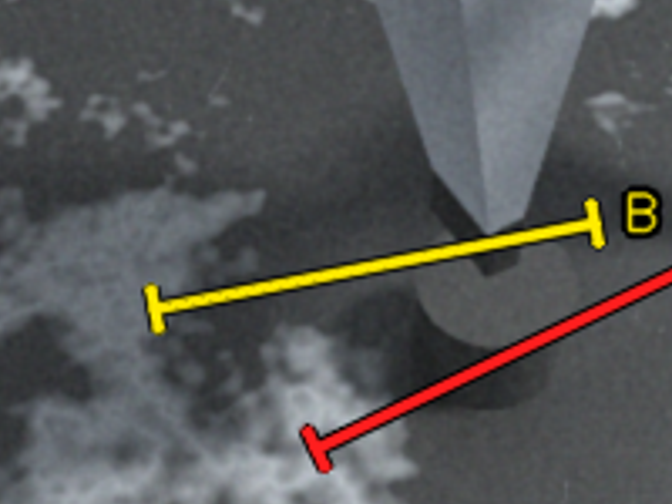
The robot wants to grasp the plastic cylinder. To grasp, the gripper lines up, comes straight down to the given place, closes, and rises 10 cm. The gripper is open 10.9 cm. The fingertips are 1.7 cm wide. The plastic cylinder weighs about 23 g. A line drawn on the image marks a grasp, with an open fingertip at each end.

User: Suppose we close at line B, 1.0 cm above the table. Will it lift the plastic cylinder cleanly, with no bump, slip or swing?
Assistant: No.
